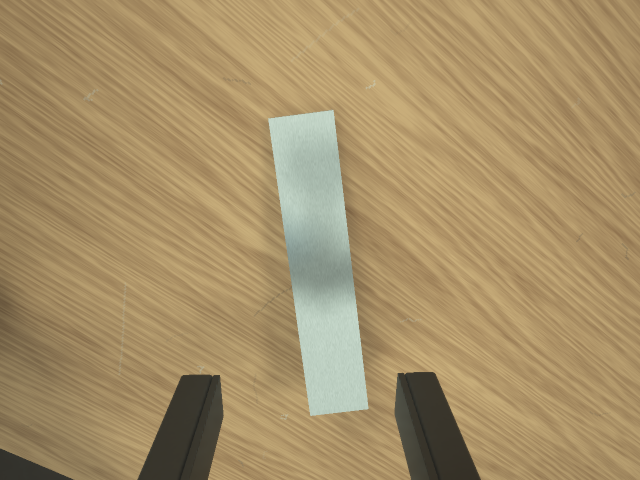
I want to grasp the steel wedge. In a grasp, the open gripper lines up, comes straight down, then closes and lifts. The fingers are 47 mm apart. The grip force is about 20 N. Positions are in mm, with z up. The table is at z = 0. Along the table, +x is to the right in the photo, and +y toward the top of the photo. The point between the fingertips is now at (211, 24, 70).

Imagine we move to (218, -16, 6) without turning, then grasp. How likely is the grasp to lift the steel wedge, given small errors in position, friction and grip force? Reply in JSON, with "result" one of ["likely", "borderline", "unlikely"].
{"result": "likely"}
